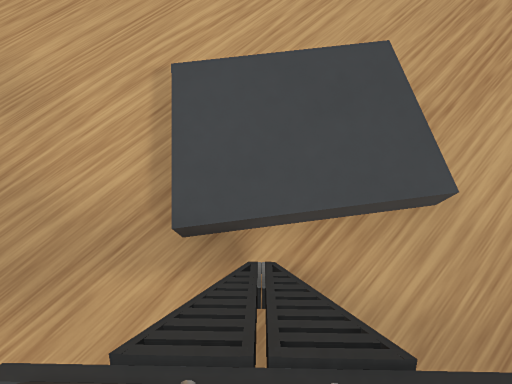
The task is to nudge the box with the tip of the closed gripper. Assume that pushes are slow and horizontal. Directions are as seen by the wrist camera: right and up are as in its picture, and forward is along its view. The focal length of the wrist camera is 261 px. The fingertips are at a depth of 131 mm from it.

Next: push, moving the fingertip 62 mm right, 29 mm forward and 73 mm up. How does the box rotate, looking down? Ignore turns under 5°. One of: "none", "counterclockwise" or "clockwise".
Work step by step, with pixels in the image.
The push goes from (261, 271) to (362, 137).
In the image, it goes mostly up.
The center of mass is at (295, 129). Projected to the push's height, it's at (296, 125).
The push's line passes right of the center of mass.
Pushing up, right of the center of mass, turns it counterclockwise.
Answer: counterclockwise

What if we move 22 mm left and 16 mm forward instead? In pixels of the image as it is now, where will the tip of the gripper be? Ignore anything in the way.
(222, 262)

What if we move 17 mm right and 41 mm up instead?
(294, 189)

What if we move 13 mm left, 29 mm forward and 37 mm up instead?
(239, 196)
